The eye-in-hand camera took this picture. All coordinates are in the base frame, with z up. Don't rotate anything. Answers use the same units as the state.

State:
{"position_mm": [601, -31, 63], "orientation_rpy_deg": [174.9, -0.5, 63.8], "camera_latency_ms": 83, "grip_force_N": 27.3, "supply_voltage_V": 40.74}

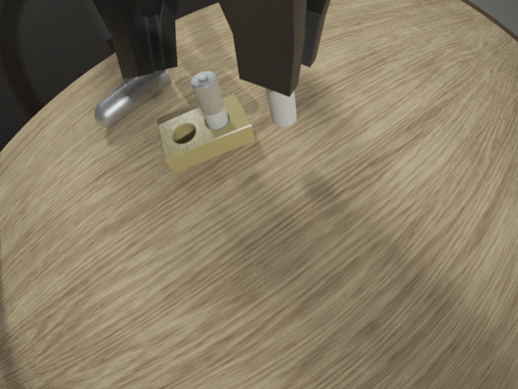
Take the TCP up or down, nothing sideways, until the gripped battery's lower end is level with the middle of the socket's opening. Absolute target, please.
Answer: [601, -31, 52]

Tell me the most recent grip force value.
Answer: 27.3 N

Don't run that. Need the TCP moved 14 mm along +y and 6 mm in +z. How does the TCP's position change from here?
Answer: [0, 14, 6]
